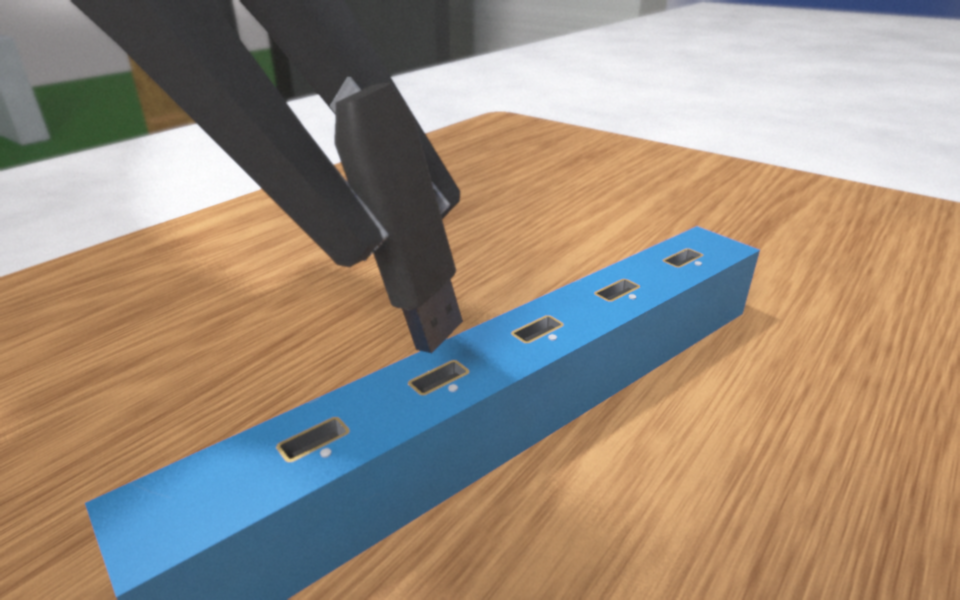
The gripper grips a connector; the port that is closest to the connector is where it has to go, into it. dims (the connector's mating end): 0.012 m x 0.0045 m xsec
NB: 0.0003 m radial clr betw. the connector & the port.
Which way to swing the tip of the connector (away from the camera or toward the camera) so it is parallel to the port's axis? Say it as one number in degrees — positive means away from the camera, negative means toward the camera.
+2

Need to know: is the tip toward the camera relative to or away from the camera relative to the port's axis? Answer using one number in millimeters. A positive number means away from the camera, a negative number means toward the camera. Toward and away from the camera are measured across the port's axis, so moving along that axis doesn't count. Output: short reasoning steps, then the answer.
Tip at (440, 336), port at (439, 377)
Gap along the axis ≈ 13.5 mm
Pushed straight in, it lands at (441, 385)
Its miss has a component of 8.0 px toward the camera
Scale that way ≈ 2.78 px/mm
Offset = 8.0 / 2.78 = 2.9 mm
=> -2.9

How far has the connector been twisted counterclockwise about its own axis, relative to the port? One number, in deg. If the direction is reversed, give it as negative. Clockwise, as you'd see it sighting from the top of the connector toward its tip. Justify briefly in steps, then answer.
Across its tip, its midline runs from (423, 352) to (455, 320)
Matched to the port, that would run from (417, 350) to (461, 322)
So it's rolled about 18° counterclockwise
=> +18

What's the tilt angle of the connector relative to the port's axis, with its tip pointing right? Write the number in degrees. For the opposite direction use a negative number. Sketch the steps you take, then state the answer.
Tip at (440, 336)
50 mm back along its center line: (366, 103)
If it were straight, that would be at (431, 96)
The difference has a component of 65.7 px left
At about 5.82 px/mm, that's 65.7 / 5.82 = 11.3 mm
Its top leans asin(11.3 / 50) = 13° that way, so its tip points right
=> +13
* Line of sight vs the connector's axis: 58°
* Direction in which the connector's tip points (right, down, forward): [0.23, 0.84, 0.50]
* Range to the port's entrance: 14.3 cm
